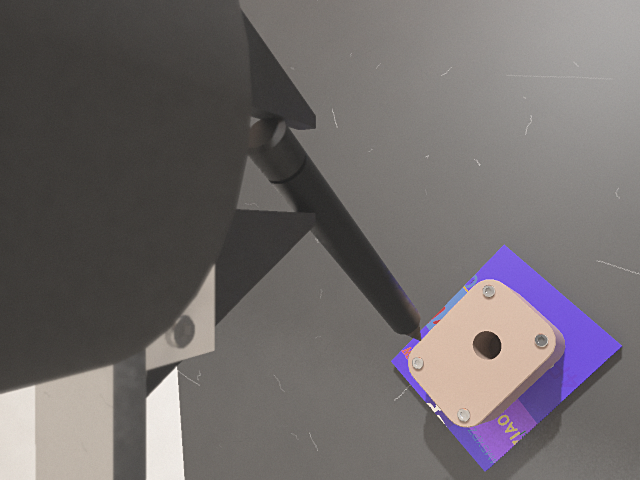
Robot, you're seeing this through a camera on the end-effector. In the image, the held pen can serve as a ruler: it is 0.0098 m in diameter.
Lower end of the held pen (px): (420, 339)
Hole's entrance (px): (486, 345)
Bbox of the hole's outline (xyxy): [472, 331, 501, 359]
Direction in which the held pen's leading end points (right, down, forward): [0.44, 0.53, 0.72]
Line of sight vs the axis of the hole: 13°
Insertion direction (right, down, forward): [0.50, 0.21, 0.84]
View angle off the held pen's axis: 29°
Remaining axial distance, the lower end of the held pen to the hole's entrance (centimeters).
Can't tell exactly when looking along the axis: probably 2.40 to 4.50 cm. A side view would settle it.
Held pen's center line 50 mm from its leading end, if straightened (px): (352, 329)
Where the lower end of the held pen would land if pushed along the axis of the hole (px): (444, 343)
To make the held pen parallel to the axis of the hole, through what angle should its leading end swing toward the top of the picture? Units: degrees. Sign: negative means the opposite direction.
+20
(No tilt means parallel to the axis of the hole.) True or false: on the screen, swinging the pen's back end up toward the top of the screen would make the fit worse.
True
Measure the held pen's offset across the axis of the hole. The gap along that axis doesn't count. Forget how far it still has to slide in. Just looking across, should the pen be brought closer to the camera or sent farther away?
closer
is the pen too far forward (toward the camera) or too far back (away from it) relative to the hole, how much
too far back, 15.4 mm
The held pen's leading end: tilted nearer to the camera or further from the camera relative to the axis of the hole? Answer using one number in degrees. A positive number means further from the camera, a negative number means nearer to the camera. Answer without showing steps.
-1
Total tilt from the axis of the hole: 20°
